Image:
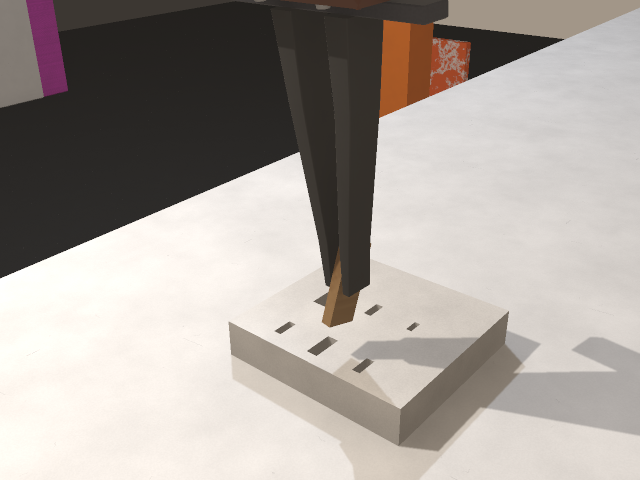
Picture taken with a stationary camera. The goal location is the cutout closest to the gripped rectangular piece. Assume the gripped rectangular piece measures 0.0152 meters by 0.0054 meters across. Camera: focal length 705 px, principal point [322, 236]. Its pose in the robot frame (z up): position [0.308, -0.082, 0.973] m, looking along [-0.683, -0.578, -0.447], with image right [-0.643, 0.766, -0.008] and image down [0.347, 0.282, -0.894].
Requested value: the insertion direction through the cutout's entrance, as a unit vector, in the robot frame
[0.00, 0.00, -1.00]

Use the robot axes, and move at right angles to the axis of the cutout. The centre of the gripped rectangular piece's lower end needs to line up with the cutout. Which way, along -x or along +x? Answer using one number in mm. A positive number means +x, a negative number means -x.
+2.5

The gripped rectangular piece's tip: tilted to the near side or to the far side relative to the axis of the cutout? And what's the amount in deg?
6° to the near side

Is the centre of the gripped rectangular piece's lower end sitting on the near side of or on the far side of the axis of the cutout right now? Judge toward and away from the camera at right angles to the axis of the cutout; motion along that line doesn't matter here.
near side

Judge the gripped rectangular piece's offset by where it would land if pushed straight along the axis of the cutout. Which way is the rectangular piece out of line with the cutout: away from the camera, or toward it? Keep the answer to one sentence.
It is out of line toward the camera.

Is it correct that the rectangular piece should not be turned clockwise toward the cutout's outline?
Yes

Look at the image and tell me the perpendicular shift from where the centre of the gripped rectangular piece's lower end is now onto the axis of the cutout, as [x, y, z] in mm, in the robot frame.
[2.5, -7.0, 0.0]

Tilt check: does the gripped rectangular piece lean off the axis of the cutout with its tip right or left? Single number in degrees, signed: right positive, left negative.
-12

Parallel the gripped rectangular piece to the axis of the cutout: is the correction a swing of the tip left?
no
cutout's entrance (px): [322, 345]
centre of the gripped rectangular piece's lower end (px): [337, 321]
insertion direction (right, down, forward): [0.01, 0.89, 0.45]
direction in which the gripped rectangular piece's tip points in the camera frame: [-0.20, 0.91, 0.35]
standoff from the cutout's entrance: 15.4 mm
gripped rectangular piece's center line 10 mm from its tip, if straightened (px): [337, 303]
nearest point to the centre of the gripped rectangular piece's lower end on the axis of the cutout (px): [322, 318]
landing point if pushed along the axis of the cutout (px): [337, 348]
